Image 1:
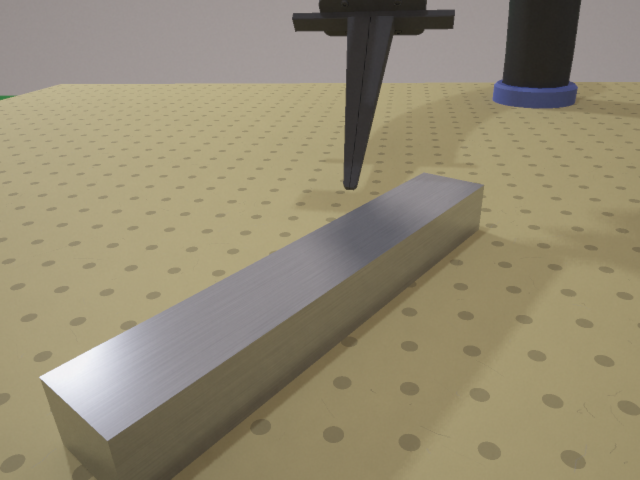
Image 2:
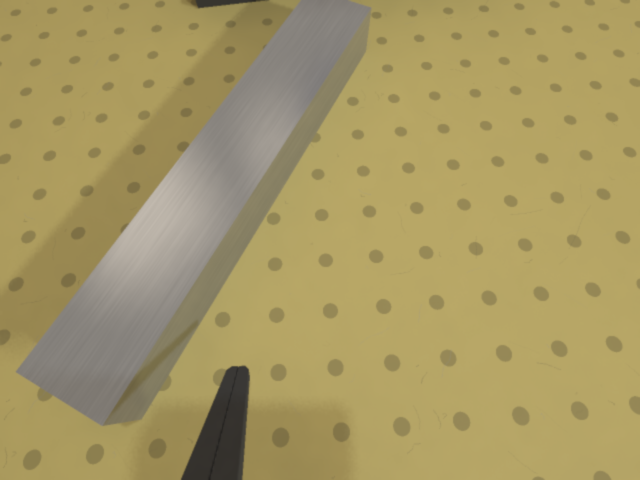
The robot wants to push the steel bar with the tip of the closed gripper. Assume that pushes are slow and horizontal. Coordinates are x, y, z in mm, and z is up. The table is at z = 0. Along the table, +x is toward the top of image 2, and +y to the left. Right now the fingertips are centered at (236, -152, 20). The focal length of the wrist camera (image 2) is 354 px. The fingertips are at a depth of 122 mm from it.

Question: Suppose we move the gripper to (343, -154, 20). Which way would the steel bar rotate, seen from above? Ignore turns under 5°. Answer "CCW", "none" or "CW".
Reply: none
